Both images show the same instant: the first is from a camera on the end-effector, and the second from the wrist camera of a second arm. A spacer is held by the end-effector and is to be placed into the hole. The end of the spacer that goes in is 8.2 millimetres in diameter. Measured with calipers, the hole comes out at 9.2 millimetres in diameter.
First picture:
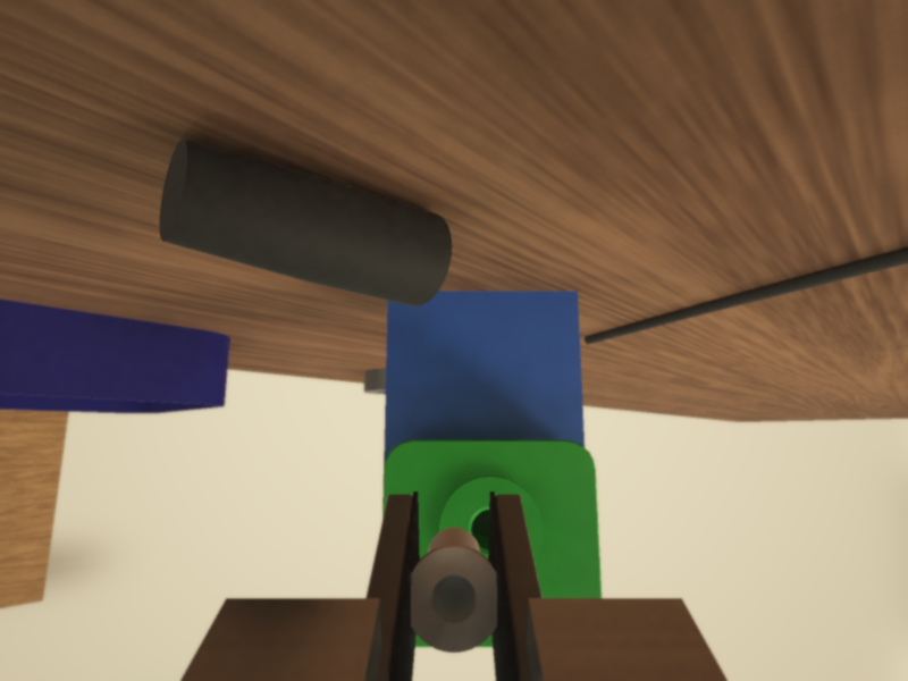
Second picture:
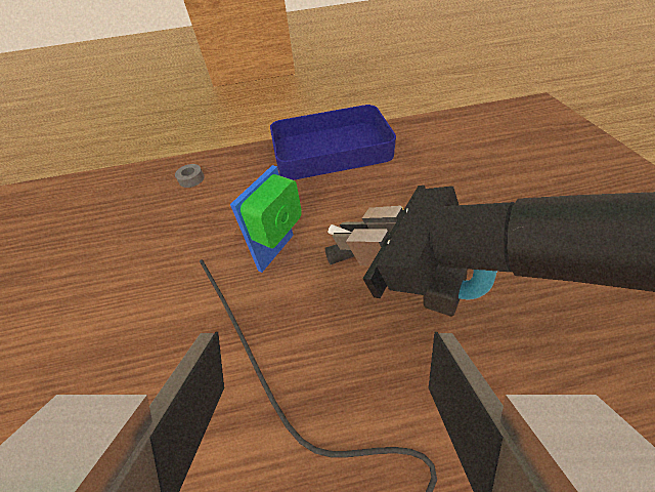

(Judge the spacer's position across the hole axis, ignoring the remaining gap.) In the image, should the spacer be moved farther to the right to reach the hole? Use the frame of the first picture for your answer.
Yes
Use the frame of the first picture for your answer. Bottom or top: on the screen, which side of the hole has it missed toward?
top
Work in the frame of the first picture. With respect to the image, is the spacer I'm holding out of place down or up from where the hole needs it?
up
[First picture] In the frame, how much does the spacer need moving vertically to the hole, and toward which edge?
2.8 mm, toward the bottom edge
